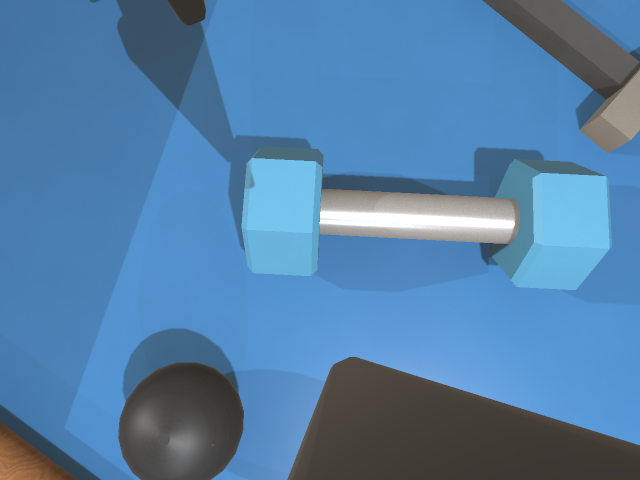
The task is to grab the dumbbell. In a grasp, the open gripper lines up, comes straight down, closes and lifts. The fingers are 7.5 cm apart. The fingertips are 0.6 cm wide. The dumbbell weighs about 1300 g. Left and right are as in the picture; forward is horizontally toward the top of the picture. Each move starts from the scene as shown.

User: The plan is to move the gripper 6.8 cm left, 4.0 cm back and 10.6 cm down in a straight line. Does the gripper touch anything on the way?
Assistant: No.

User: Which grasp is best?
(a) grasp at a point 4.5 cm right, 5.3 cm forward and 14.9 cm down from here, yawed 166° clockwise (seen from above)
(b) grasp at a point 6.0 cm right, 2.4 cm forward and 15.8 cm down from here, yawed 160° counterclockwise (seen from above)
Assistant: (b)
